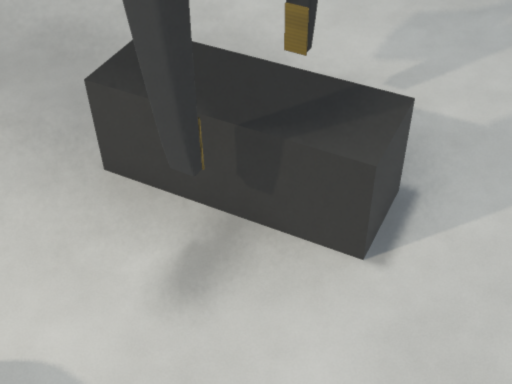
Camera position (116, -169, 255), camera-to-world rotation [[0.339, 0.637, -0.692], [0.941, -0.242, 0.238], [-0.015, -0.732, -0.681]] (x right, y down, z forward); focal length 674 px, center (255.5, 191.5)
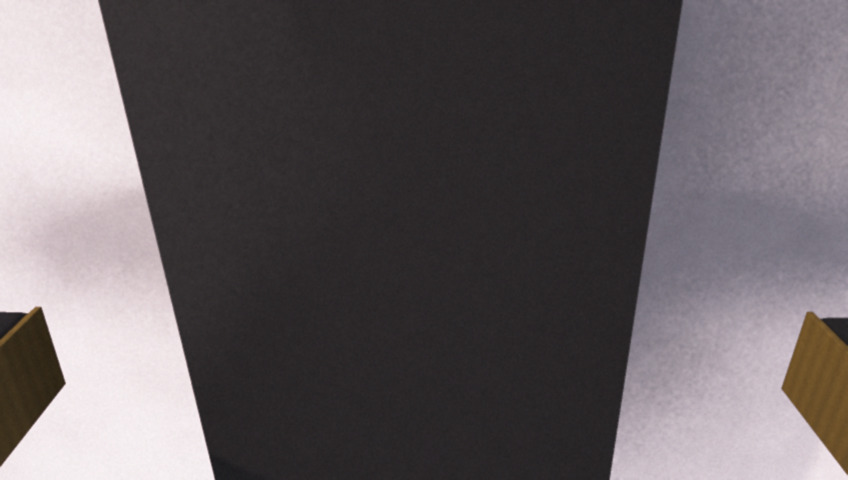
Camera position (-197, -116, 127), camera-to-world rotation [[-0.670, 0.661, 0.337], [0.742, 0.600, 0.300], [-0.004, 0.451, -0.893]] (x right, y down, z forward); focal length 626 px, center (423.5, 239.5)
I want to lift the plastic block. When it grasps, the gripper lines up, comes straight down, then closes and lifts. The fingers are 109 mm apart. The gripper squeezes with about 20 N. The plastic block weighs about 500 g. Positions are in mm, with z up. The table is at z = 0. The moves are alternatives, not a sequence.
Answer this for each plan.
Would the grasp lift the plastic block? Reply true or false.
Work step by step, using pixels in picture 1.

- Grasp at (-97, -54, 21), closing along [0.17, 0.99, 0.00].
Open fingertips: (227, 222) and (441, 192)
Their height above the table: 21 mm
Way in: clear.
The fingers overlap it by 41 mm from their tips.
They meet a corner or a slope.
That's too steep for friction to hold.
Answer: false

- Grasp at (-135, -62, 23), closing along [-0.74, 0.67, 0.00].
Open fingertips: (251, 231) and (323, 105)
Their height above the table: 23 mm
Way in: clear.
The fingers overlap it by 39 mm from their tips.
Width at the pads: 57 mm
Once gripped, the pads press on it about 5° from head-on.
Weight: about 500 g
Center of mass: (246, 136), 26 mm horizontally from the middle of where it's gripped
The pads can hold that.
Answer: true
